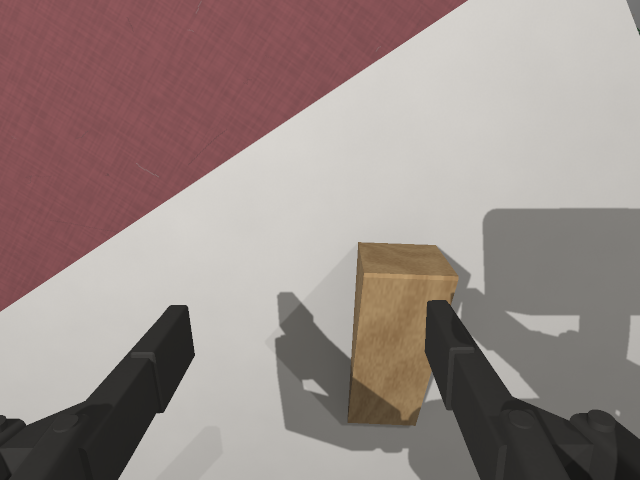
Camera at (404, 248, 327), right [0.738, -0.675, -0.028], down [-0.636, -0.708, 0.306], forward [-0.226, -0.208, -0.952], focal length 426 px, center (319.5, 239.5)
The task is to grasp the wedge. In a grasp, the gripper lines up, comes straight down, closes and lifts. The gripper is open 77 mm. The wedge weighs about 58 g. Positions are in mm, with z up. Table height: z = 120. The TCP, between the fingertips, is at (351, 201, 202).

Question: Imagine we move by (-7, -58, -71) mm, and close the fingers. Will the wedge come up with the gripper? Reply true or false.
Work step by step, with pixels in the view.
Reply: Open fingertips: (307, 342) and (455, 340)
Their height above the table: 11 mm
Way in: clear.
The fingers overlap it by 16 mm from their tips.
Width at the pads: 40 mm
Once gripped, the pads press on it head-on.
Weight: about 58 g
Center of mass: (394, 325), 10 mm horizontally from the middle of where it's gripped
The pads can hold that.
Answer: true

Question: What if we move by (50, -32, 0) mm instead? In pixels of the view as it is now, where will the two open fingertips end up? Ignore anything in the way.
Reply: (369, 306) and (614, 301)

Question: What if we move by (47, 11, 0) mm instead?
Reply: (270, 215) and (529, 208)

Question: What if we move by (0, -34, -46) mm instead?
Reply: (279, 329) and (451, 326)
